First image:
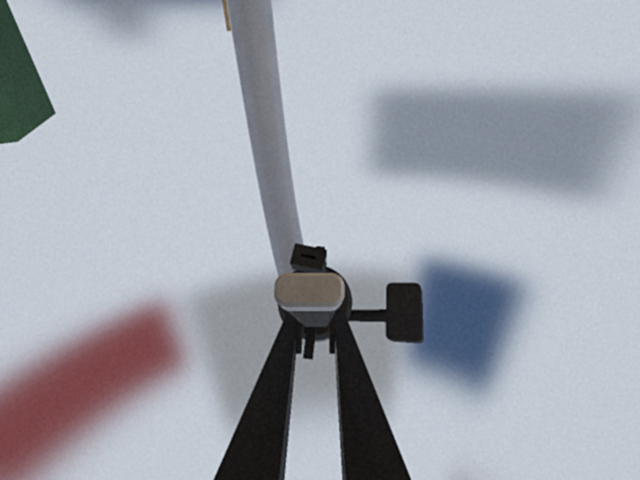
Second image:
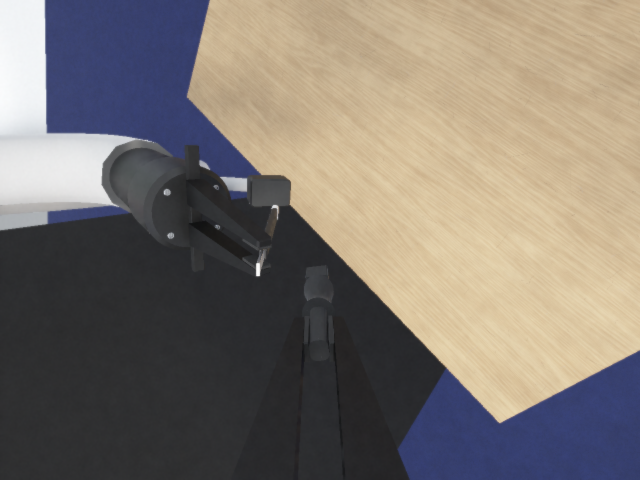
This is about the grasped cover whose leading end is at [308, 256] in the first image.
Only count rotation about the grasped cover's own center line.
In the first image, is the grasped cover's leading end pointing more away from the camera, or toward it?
Toward
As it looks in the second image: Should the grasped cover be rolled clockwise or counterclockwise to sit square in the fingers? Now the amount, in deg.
Clockwise, 6°
